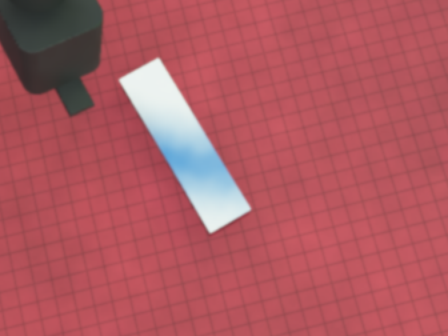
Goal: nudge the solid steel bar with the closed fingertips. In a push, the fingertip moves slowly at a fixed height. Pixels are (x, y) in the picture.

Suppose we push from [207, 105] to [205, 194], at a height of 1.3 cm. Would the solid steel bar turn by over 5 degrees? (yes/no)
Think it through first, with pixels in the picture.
In the picture, it goes mostly down.
The center of mass is at [183, 146].
The push's line passes right of the center of mass.
Pushing down, right of the center of mass, turns it clockwise.
Answer: yes
